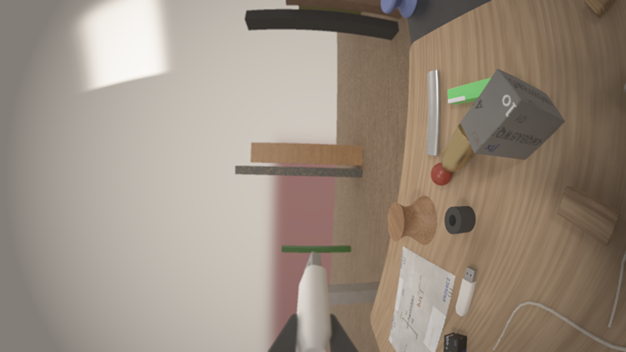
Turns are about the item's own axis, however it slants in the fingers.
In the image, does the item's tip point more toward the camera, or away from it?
Away
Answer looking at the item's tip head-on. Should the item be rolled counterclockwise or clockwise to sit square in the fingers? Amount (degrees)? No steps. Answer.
Clockwise, 18 deg
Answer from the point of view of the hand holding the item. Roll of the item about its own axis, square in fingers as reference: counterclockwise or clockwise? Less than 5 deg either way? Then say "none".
Clockwise
